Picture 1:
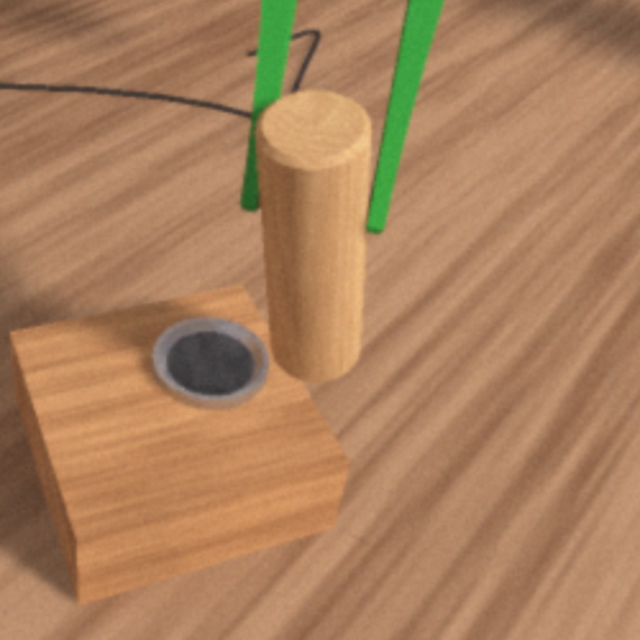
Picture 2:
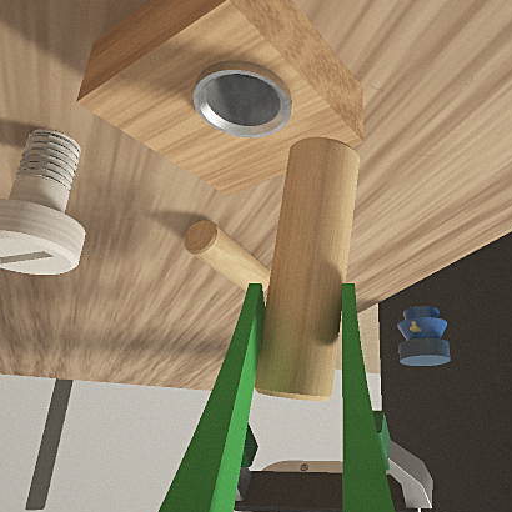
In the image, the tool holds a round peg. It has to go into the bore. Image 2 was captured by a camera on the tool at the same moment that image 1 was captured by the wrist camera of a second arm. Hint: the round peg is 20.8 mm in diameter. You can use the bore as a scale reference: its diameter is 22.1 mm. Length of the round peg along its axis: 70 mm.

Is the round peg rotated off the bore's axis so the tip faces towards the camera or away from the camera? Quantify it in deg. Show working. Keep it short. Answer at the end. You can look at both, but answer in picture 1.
If it were straight, the round peg would be seen about 46° from end-on
It's seen about 35° from end-on
Its back end leans 46 - 35 = 11° towards the camera, so its tip points away from the camera
=> 11° away

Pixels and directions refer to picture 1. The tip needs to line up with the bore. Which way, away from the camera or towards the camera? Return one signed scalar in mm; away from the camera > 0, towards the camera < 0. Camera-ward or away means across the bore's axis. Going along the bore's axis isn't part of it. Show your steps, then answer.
Picture 1: tip at [315, 347], bore at [211, 356]
Picture 2: tip at [325, 151], bore at [243, 106]
Let g be the gap along the axis, d the offset away from picture 1's camera, and s the offset to the right in picture 1
s ≈ 24.4 mm
In picture 1 it looks 4.5 mm out along the axis: 0.7 g + 0.71 d - 0.05 s = 4.5
In picture 2 it looks 8.6 mm out along the axis: 0.76 g - 0.62 d - 0.2 s = 8.6
Solving: g = 13.5 mm, d = -5.2 mm
=> 5.2

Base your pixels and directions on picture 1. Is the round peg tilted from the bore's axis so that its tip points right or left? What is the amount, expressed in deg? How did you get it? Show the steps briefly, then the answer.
Tip at [315, 347]
50 mm back along its center line: [313, 200]
If it were straight, that would be at [350, 171]
The difference has a component of 33.2 px left
At about 5.11 px/mm, that's 33.2 / 5.11 = 6.5 mm
Its back end leans asin(6.5 / 50) = 7° that way, so its tip points right
=> 7° right

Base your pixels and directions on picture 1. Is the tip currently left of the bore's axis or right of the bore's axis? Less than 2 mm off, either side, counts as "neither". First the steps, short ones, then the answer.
Tip at [315, 347], bore at [211, 356]
Gap along the axis ≈ 13.5 mm
Pushed straight in, it lands at [307, 387]
Its miss has a component of 100.1 px right
Scale that way ≈ 4.11 px/mm
Offset = 100.1 / 4.11 = 24.4 mm
=> right
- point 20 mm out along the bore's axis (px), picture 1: [217, 296]
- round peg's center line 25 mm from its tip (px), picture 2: [314, 232]
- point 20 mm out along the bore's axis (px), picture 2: [237, 162]
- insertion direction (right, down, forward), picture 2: [0.00, -0.91, 0.41]
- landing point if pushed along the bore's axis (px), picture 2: [325, 115]

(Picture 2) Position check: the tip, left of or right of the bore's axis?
right
